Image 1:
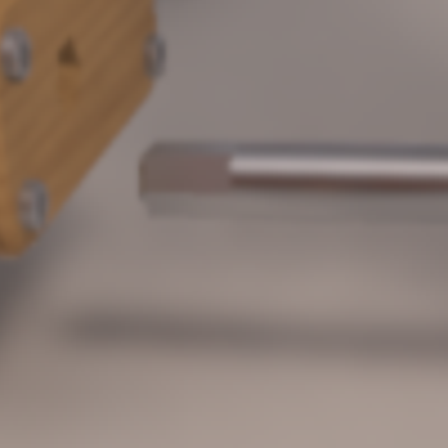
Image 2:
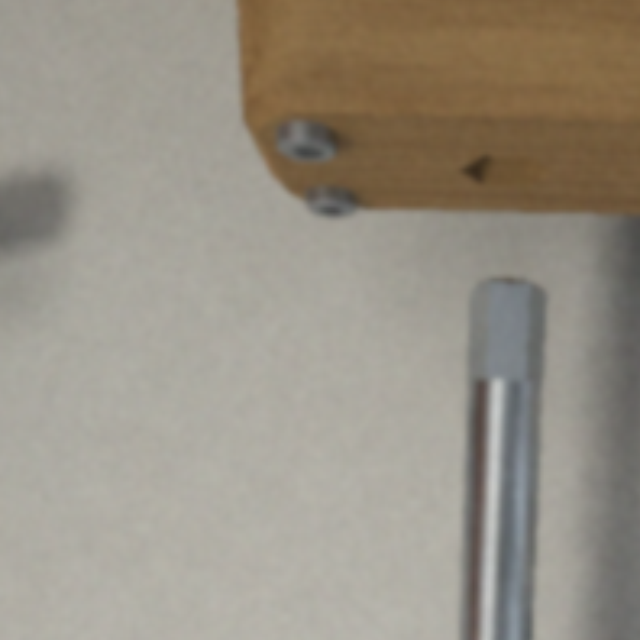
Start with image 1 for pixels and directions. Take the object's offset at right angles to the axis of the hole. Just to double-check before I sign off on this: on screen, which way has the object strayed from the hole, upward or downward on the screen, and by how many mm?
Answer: Downward, 10 mm

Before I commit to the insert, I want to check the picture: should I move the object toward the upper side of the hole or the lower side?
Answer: Move it toward the upper side in the picture.

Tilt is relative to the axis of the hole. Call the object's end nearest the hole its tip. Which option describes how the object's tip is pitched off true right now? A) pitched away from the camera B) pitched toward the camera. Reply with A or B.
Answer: A

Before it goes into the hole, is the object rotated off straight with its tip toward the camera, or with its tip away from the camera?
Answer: It's rotated with its tip away from the camera.

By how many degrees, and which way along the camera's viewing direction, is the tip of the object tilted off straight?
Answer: 3° away from the camera

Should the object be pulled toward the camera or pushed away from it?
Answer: pulled
